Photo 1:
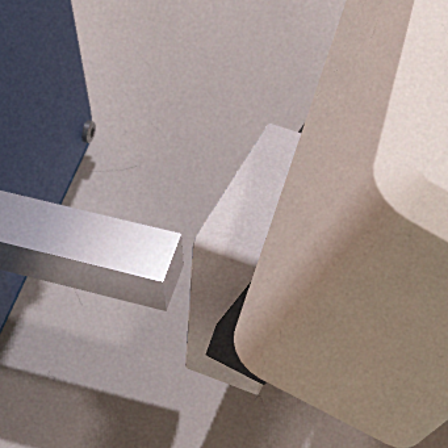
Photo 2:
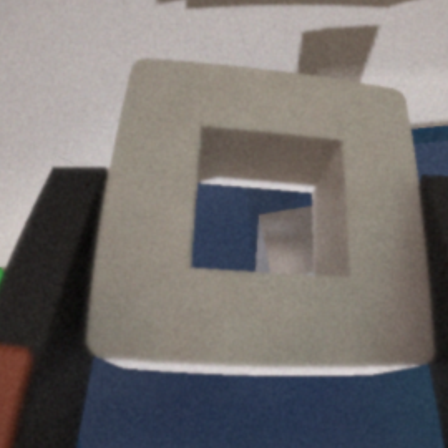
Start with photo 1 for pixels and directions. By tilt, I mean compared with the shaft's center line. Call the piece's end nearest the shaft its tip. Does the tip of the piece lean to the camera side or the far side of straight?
It leans to the far side, by 4°.
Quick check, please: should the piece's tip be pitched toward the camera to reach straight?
Yes
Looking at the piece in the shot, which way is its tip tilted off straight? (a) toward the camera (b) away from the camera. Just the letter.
b
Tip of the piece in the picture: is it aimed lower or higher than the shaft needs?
higher
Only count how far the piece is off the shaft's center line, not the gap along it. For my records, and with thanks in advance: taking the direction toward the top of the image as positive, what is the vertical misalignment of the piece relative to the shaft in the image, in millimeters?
+9 mm
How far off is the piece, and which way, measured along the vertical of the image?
9 mm toward the top
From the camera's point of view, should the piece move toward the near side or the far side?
Toward the near side.
